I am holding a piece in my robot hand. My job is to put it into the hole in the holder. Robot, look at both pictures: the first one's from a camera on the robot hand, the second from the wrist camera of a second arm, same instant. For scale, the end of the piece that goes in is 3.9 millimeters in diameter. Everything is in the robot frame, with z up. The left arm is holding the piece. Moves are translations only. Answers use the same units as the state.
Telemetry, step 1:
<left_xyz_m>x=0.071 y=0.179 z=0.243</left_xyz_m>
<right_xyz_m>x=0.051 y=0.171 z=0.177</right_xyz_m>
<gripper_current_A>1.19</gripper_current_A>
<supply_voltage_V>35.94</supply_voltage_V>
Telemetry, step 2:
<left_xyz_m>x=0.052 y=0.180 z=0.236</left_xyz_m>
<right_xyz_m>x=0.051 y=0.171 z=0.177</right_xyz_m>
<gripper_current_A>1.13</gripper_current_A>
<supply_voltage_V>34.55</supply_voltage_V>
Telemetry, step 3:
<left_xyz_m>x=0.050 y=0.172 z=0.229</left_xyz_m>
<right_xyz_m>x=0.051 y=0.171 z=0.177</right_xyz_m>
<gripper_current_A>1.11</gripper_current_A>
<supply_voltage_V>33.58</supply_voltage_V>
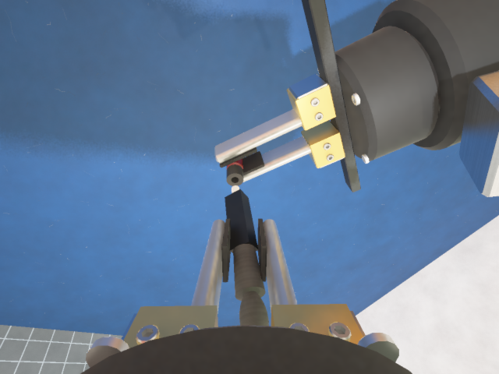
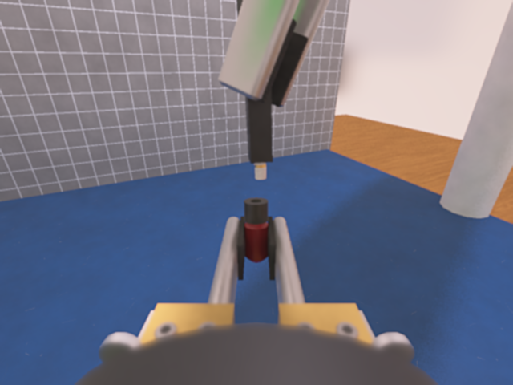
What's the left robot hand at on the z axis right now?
0.229
